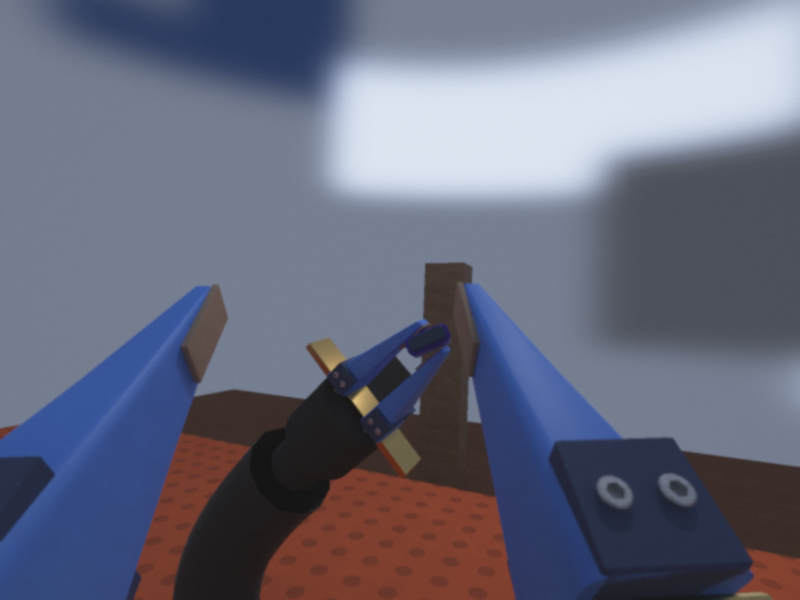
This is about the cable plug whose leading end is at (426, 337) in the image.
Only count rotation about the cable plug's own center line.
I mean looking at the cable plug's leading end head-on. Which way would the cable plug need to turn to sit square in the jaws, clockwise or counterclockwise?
counterclockwise
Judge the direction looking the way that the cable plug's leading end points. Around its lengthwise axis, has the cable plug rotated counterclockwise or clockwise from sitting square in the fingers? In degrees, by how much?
15.3° counterclockwise
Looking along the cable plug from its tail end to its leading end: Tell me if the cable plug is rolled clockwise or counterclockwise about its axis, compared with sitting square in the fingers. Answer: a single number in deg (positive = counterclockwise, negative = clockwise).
15.3
